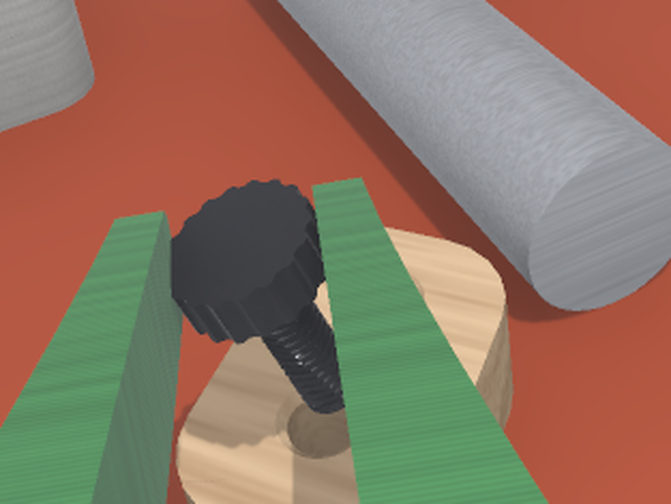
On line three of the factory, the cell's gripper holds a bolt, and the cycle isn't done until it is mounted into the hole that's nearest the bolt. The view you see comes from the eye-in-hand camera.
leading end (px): (332, 387)
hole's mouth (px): (320, 418)
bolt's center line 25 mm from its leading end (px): (245, 255)
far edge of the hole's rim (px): (315, 390)
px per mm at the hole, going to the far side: 6.4
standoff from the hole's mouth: 7.7 mm
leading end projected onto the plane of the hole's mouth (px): (340, 429)

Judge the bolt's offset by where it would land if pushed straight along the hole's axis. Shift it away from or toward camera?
Away

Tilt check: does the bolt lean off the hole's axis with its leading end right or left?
right

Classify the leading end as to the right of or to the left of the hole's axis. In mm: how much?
right, 2.3 mm

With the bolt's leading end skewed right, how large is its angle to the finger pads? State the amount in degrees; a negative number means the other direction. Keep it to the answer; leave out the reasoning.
16
